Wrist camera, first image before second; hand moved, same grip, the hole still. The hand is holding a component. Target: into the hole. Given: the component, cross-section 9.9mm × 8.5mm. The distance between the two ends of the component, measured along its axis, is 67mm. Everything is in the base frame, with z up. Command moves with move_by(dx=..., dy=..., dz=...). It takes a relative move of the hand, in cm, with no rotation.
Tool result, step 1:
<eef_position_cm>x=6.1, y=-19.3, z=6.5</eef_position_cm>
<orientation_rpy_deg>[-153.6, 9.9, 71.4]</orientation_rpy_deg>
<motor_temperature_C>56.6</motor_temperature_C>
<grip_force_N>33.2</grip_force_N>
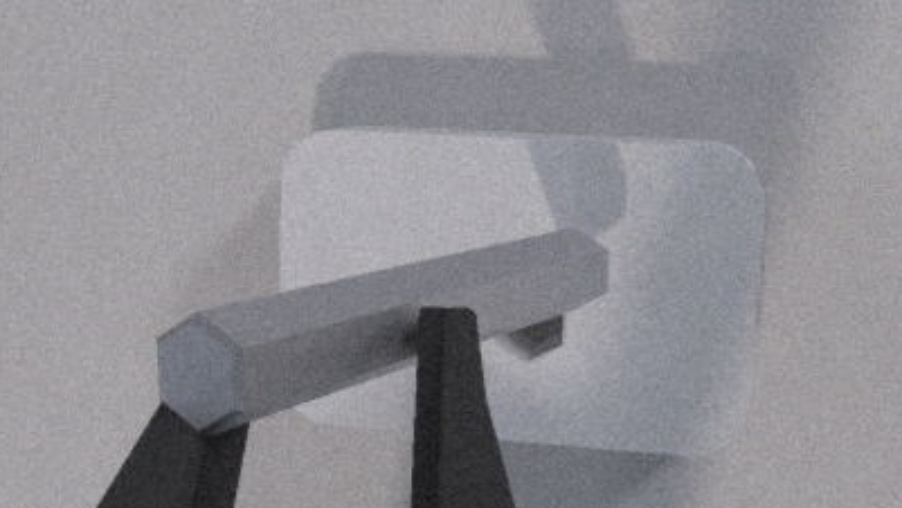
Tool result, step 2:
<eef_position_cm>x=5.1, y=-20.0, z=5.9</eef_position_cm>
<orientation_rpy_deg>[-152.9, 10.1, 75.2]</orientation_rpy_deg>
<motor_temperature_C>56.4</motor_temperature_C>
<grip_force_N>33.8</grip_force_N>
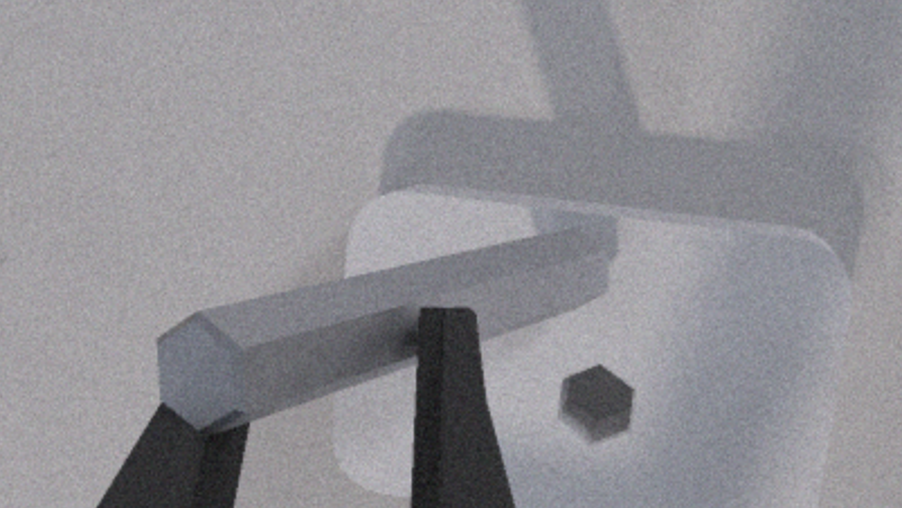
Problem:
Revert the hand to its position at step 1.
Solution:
move_by(dx=1.0, dy=0.7, dz=0.6)
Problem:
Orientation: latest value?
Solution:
[-152.9, 10.1, 75.2]
